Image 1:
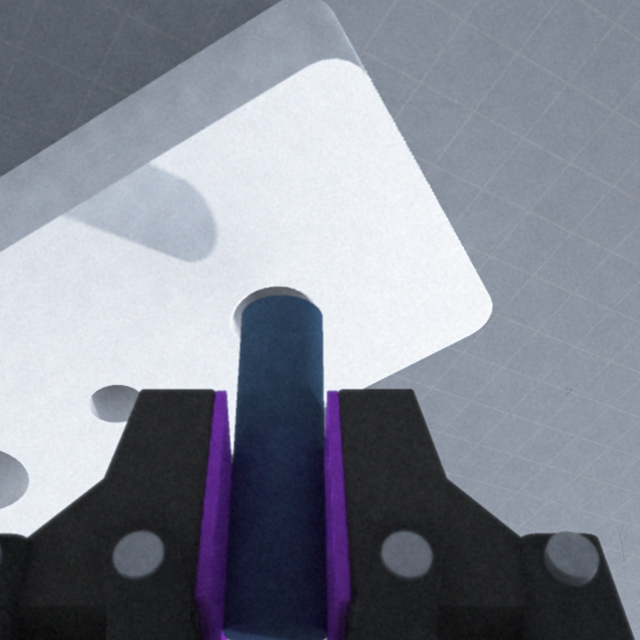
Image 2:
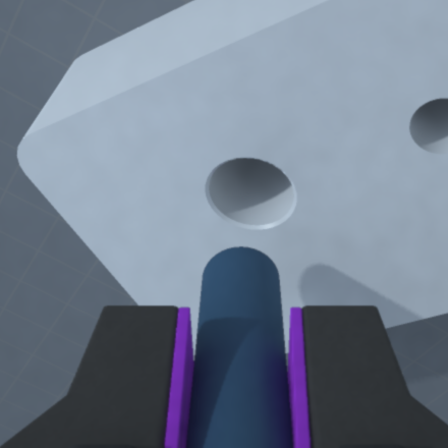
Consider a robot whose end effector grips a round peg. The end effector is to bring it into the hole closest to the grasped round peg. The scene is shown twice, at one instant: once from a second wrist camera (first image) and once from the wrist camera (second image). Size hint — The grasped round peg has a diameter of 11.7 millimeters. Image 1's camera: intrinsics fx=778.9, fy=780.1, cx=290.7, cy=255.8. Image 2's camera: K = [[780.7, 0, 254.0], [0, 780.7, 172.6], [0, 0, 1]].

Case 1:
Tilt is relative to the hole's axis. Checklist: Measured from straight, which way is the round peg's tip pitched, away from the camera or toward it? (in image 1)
The tip is pitched 14° toward the camera.
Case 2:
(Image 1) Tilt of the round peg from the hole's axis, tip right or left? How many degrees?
11° right
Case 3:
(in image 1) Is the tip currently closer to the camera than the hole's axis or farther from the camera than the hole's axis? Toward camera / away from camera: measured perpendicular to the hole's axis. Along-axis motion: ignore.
closer
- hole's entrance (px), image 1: (274, 320)
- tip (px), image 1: (282, 318)
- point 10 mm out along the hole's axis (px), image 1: (282, 364)
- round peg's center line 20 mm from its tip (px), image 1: (279, 450)
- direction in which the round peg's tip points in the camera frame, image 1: [0.01, -0.79, 0.61]
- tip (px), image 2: (240, 280)
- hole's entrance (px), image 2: (250, 194)
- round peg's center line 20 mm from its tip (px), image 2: (240, 362)
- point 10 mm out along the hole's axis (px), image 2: (240, 238)
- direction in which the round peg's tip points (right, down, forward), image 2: [-0.01, -0.39, 0.92]
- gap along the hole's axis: 9.6 mm
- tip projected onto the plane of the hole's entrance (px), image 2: (250, 237)
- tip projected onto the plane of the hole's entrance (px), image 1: (273, 276)
